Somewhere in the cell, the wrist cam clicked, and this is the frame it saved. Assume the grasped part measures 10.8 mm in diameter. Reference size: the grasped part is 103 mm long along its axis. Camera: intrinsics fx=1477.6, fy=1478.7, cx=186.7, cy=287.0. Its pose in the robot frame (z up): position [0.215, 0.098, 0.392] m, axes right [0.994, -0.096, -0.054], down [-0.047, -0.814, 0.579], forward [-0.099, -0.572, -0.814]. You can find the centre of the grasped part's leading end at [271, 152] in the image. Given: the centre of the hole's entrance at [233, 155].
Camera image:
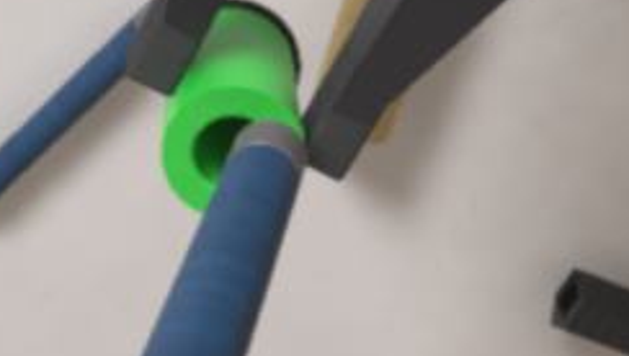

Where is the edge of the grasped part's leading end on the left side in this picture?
[241, 152]
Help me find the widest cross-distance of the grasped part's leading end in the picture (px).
61
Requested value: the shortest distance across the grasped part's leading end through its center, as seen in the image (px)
56
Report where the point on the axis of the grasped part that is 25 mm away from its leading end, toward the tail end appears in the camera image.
[244, 225]
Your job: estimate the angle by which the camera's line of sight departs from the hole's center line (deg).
23
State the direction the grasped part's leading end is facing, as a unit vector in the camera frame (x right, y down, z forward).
[0.19, -0.45, 0.87]
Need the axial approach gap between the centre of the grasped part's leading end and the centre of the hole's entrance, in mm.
12.7
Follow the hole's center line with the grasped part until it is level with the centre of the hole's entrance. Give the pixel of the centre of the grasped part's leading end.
[268, 120]
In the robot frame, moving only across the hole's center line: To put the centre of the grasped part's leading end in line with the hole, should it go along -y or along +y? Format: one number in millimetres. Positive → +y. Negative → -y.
-5.2
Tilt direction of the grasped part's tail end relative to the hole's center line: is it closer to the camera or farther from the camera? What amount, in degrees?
1° closer
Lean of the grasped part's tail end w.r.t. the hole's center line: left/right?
left
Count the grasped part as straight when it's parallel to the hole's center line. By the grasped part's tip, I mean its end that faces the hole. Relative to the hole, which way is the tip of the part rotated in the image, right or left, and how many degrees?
Right, 10 degrees
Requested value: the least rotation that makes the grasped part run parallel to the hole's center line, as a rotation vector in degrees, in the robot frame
[1, 10, -1]
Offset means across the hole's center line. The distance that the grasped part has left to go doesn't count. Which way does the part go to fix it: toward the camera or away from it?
Away from the camera, 5.3 mm.
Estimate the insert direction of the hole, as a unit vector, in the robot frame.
[-0.05, -0.13, -0.99]
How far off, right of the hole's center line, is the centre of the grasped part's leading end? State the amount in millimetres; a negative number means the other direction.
+5.7
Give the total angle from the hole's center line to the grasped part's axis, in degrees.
10
